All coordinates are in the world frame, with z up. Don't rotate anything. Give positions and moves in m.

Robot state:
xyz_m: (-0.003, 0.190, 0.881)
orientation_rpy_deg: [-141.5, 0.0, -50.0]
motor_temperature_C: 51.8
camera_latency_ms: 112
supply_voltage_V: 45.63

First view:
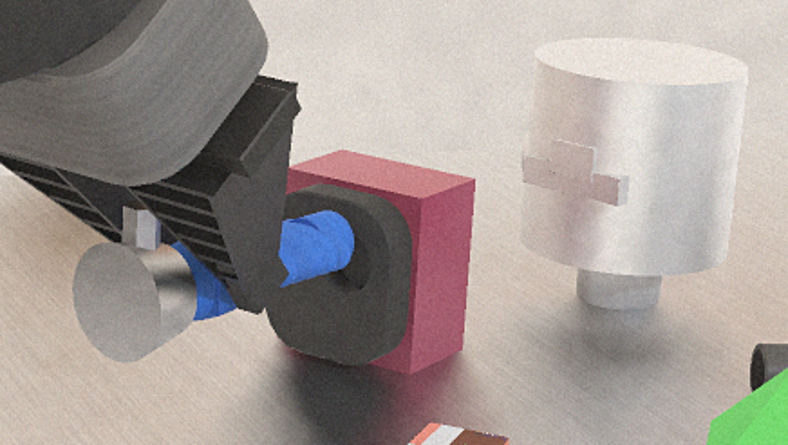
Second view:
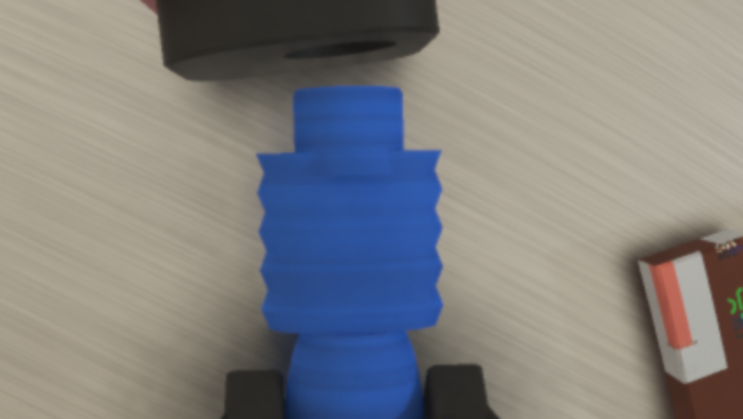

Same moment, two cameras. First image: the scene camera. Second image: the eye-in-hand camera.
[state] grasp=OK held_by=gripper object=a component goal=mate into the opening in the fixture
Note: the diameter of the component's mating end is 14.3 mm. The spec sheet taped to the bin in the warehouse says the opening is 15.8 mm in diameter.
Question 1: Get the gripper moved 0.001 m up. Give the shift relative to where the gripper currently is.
(0.000, 0.000, 0.001)
